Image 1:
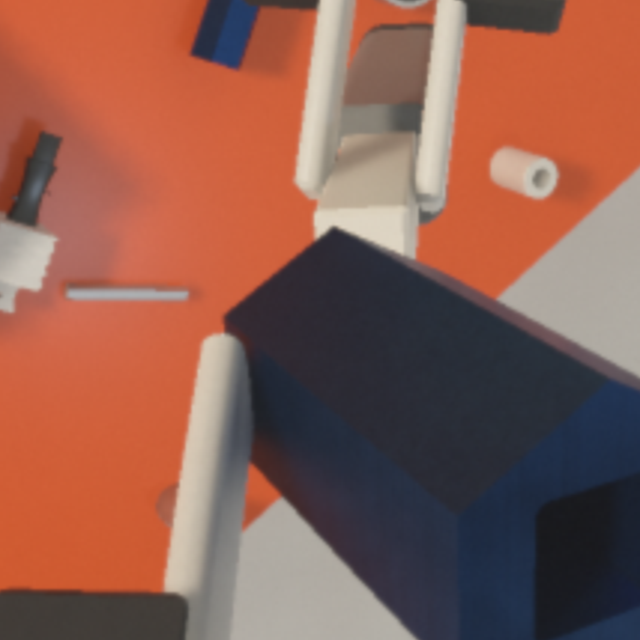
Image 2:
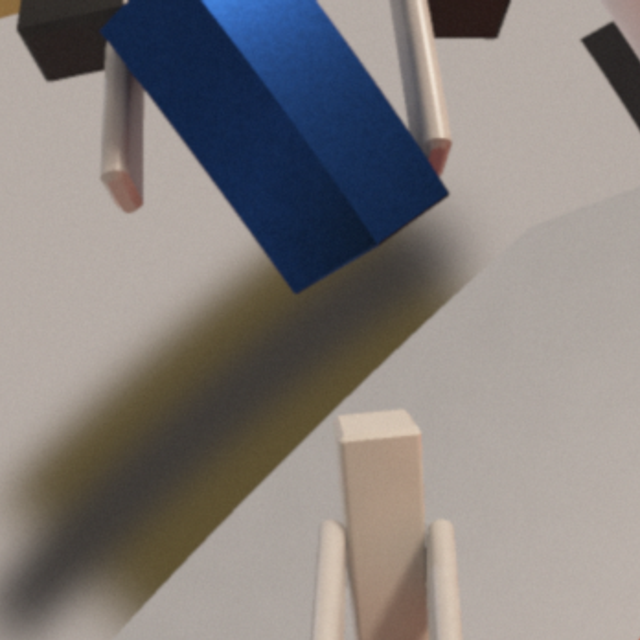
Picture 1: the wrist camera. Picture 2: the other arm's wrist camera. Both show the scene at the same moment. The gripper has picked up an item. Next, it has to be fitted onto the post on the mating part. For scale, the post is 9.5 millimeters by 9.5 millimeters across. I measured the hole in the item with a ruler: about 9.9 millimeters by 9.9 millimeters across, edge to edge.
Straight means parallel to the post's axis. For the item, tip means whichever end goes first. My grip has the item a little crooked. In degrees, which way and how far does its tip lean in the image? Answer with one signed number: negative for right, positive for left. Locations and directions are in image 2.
-29.4°
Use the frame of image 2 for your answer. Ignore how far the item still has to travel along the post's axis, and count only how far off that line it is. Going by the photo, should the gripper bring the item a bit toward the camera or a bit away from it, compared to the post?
A bit toward the camera, 2.2 mm.
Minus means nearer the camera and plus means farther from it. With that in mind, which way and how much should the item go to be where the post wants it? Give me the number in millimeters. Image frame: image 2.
-2.2 mm
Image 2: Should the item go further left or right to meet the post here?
left
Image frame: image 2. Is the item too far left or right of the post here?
right
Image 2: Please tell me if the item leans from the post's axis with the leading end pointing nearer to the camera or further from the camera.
Further
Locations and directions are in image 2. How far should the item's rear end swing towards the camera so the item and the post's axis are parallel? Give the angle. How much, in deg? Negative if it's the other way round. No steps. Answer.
-3.3
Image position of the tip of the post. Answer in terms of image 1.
(363, 255)
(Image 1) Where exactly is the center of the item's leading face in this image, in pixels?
(339, 355)
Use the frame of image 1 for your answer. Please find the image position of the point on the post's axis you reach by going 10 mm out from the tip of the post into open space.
(356, 288)
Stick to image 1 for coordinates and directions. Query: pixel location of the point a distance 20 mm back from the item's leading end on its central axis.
(458, 446)
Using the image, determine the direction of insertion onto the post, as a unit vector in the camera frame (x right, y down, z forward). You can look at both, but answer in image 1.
[-0.01, -0.39, 0.92]
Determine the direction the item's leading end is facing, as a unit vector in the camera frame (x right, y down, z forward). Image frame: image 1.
[-0.50, -0.32, 0.81]
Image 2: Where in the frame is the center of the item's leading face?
(368, 241)
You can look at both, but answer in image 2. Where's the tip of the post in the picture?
(374, 421)
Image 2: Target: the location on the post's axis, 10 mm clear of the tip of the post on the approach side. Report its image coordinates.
(369, 338)
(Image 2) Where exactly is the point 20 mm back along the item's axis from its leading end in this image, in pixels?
(269, 101)
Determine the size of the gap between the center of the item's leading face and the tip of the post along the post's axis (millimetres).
21.1 mm
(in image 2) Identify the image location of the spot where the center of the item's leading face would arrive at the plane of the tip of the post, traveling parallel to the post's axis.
(379, 416)
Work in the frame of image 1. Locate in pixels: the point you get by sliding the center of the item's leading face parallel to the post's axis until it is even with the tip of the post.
(356, 275)
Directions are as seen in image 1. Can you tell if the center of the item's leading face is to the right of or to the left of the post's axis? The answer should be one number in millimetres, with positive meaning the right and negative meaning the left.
-0.3
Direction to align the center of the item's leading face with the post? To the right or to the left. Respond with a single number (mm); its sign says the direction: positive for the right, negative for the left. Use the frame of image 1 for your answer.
0.3
